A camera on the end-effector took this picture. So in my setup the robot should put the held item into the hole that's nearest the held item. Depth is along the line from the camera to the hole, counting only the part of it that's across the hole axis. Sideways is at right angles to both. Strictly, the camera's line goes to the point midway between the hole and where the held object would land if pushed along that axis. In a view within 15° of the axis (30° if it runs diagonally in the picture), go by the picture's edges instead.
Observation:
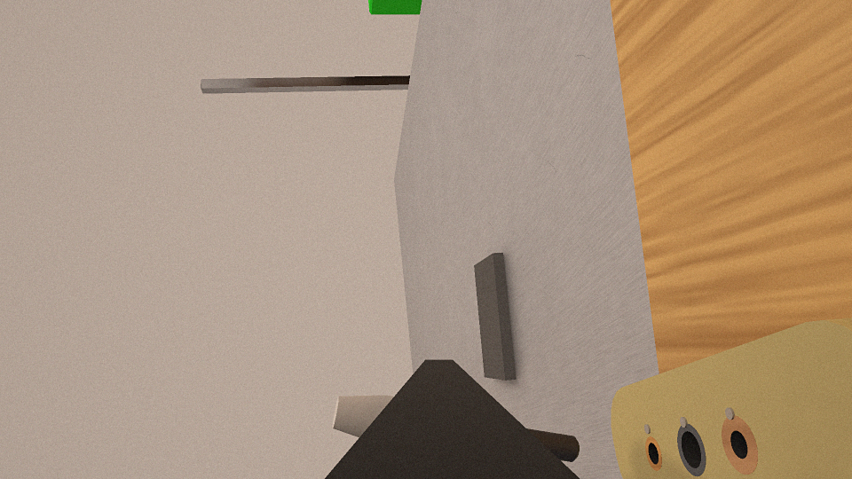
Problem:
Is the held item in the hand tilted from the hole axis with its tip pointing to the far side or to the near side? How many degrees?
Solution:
far side, 6°

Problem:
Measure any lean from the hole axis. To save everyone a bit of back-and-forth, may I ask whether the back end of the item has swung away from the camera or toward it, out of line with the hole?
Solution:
Toward

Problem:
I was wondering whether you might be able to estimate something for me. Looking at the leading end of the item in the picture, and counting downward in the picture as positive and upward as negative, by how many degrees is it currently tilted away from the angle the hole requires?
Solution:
+13°

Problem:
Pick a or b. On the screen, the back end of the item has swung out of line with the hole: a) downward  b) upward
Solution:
b
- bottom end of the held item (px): x=575, y=449
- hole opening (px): x=739, y=444
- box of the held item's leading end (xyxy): [571, 440, 579, 458]
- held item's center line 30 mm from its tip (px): x=390, y=420
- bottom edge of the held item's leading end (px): x=575, y=458
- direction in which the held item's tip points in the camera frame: [0.97, 0.20, 0.16]
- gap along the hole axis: 28.8 mm
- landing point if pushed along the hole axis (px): x=742, y=431
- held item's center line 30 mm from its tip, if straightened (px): x=386, y=469
